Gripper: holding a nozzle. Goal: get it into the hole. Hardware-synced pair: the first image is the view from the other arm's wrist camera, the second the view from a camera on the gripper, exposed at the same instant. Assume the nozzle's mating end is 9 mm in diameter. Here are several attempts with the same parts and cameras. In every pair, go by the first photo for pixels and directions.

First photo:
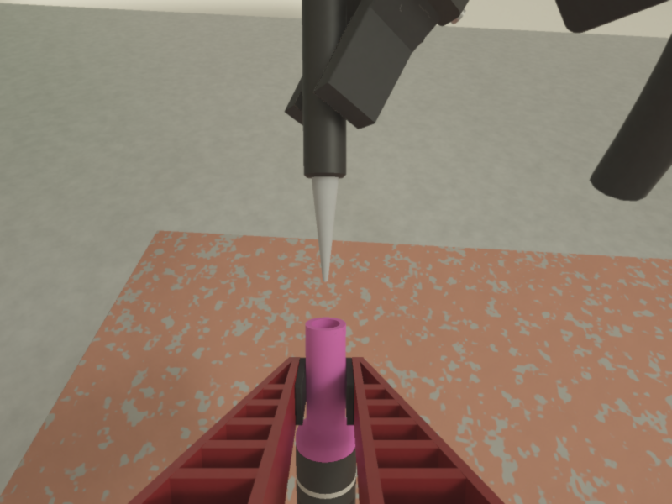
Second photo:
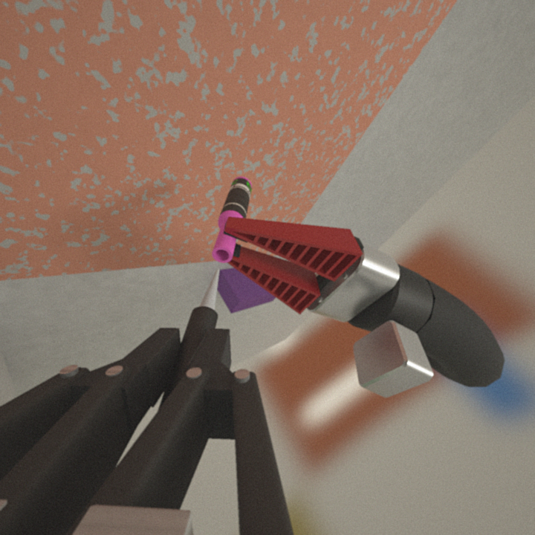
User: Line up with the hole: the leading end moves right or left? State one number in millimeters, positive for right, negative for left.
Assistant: 0.0

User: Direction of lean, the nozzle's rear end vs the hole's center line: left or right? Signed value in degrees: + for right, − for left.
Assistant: 0.0
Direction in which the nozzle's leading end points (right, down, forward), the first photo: [0.00, 0.99, 0.13]

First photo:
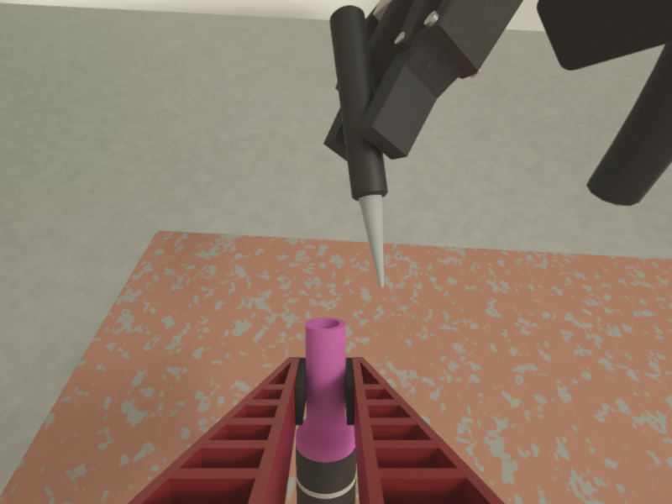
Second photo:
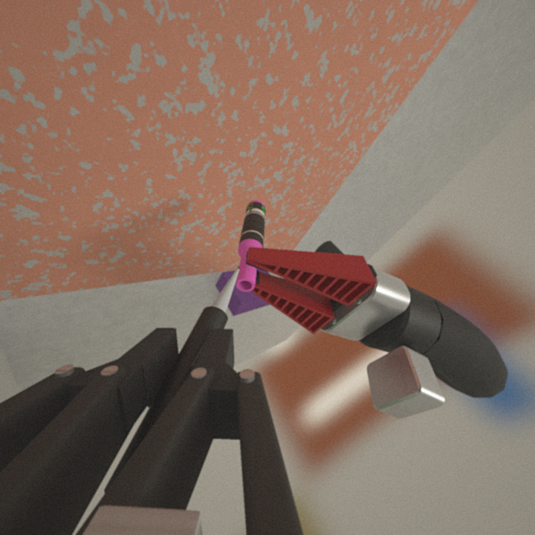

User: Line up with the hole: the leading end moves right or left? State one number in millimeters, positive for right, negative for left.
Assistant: -20.4

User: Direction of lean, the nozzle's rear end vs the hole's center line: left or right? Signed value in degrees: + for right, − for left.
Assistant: -7.6
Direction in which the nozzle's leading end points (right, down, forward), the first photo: [0.12, 0.99, -0.04]

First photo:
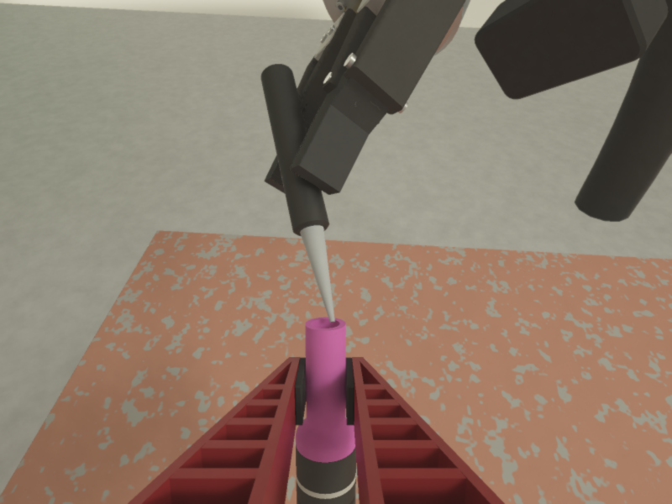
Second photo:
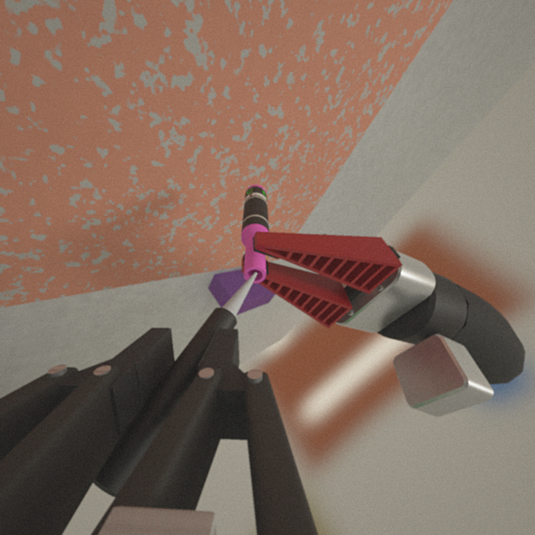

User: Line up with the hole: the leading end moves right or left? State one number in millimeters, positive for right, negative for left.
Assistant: -2.4

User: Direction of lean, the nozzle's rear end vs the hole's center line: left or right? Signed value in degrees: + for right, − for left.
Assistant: -12.6
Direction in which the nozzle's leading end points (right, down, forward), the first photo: [0.23, 0.94, -0.26]

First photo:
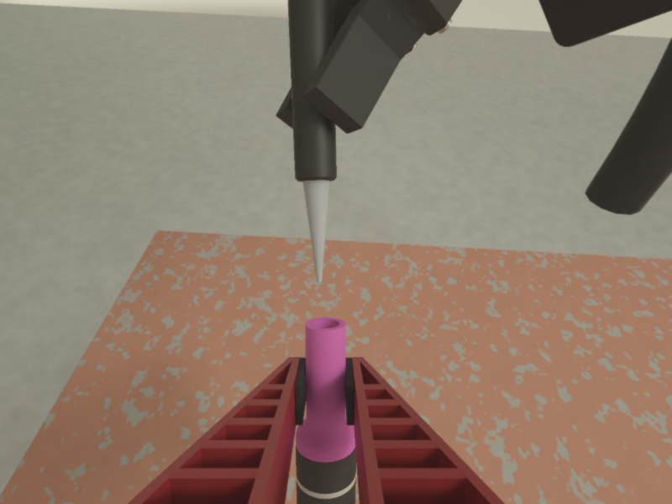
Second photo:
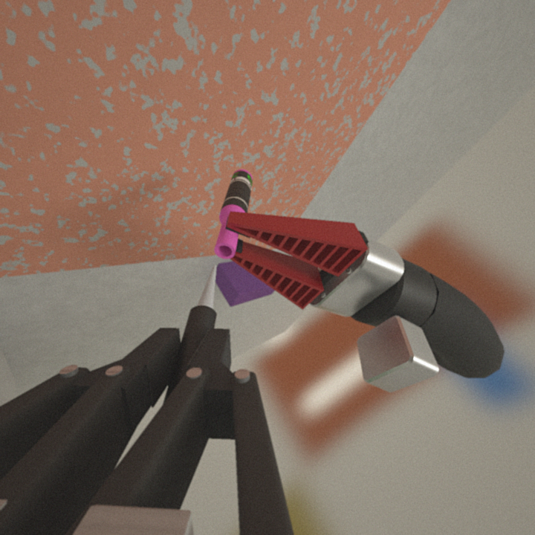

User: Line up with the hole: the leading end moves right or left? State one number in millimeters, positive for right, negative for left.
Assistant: +2.1

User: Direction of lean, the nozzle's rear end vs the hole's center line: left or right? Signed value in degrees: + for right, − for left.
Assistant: -1.4
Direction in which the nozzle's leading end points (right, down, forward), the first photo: [0.02, 0.99, 0.16]

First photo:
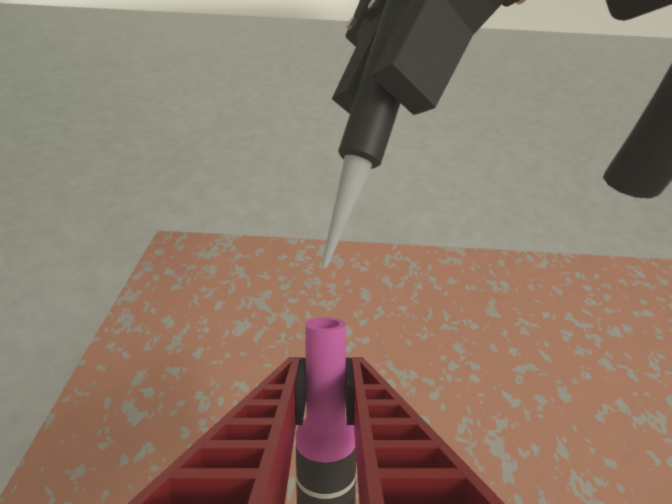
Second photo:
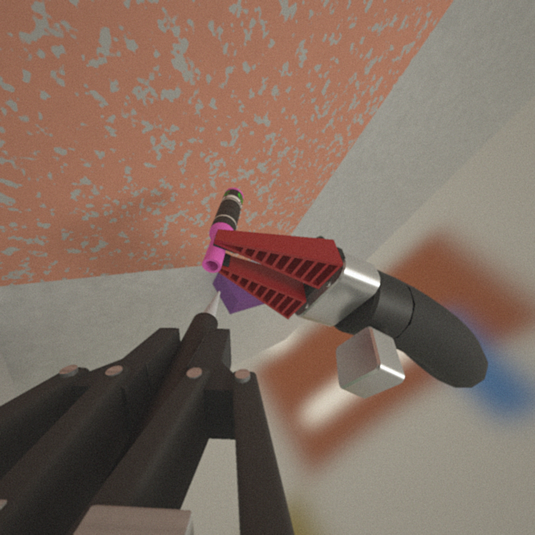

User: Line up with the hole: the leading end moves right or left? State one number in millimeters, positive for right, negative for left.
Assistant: +0.4

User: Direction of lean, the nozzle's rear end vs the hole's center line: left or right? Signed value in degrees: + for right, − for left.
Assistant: +18.2
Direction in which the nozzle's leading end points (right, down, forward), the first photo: [-0.31, 0.95, -0.01]

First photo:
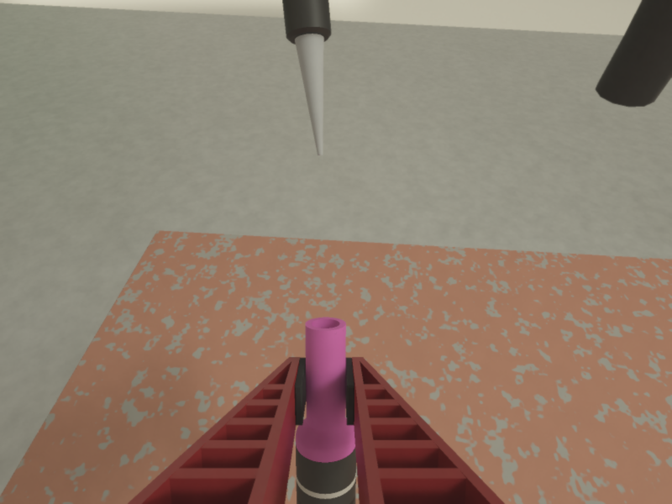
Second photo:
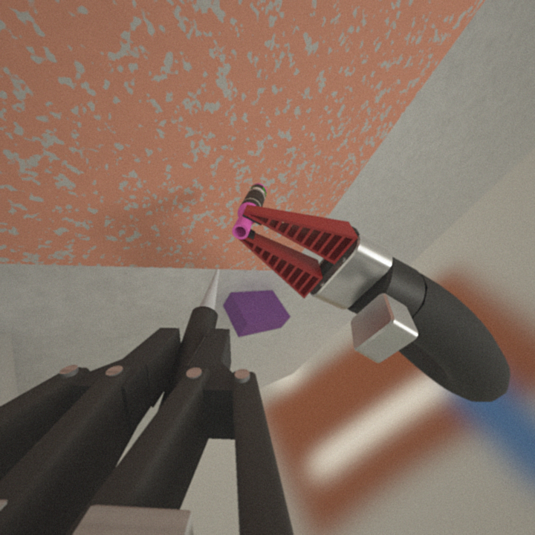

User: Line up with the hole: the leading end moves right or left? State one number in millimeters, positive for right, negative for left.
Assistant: +1.5

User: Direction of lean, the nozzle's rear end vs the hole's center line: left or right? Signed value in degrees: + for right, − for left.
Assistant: -5.3
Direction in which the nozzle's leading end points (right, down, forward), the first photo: [0.09, 0.96, 0.25]
